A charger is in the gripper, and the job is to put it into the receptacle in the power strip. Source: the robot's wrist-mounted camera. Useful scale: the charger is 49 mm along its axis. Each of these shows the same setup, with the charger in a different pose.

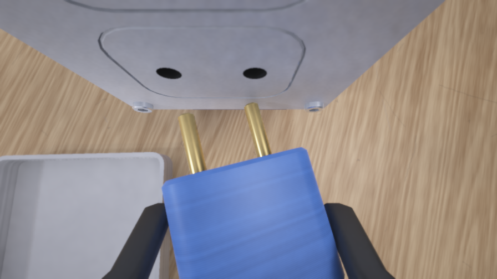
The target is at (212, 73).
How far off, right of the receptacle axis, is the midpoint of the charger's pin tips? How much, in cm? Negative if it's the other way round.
0.2

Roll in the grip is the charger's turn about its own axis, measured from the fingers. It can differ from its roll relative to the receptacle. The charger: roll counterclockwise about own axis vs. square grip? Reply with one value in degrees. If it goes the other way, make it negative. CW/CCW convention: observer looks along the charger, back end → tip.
-16

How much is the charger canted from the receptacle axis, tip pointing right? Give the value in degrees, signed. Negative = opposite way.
-15
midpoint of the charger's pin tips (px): (219, 109)

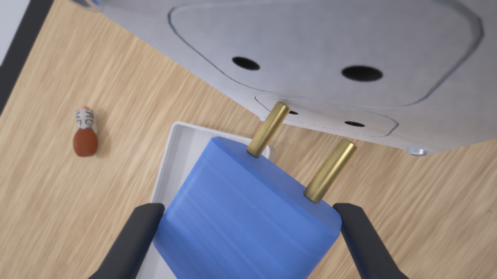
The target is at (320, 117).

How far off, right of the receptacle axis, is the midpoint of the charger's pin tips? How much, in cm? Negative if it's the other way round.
-0.1

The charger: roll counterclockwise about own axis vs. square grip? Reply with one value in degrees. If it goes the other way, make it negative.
31

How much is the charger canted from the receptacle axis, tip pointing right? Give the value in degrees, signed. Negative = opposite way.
18
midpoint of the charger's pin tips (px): (314, 121)

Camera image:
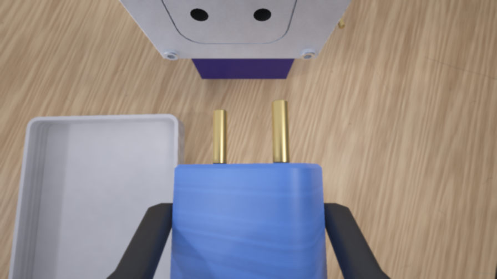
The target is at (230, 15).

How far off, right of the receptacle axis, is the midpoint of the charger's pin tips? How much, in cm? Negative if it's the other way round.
0.5

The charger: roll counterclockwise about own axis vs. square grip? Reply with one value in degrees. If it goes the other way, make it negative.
28

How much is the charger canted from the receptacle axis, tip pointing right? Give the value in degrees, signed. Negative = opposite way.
0
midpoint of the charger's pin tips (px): (247, 106)
